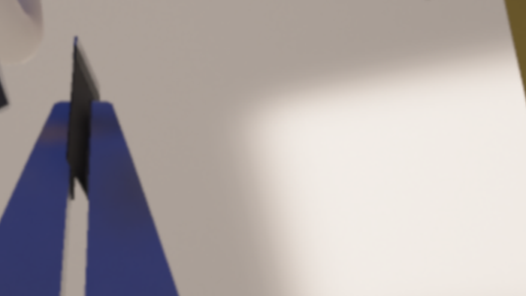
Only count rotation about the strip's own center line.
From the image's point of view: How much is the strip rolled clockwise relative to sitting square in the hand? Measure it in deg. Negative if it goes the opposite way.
-18
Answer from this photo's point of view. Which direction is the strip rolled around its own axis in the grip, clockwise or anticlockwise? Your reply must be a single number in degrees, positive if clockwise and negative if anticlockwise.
-18
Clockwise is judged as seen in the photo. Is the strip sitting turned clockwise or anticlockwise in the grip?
anticlockwise
